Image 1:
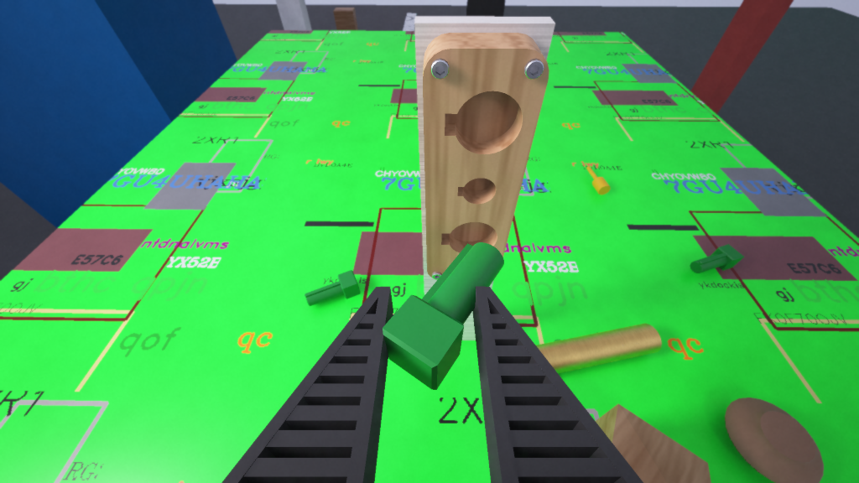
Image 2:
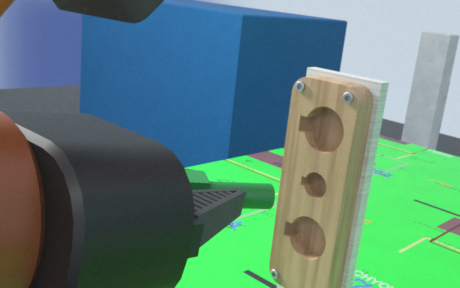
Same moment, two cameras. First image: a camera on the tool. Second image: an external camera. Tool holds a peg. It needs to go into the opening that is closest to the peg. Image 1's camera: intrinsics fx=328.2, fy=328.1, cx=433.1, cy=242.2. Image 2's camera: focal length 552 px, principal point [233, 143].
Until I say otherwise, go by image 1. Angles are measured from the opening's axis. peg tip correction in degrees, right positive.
-33
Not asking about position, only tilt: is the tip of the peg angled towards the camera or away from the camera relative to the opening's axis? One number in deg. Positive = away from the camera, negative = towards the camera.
9
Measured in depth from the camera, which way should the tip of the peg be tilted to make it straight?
Toward the camera
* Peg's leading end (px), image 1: [488, 255]
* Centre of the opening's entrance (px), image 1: [479, 191]
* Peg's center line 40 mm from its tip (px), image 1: [421, 345]
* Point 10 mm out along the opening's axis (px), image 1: [481, 207]
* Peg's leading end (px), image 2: [271, 196]
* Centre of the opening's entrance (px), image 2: [315, 185]
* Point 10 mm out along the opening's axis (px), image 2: [303, 189]
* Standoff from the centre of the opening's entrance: 35.9 mm
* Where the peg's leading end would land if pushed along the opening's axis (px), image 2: [315, 182]
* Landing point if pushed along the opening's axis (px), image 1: [479, 188]
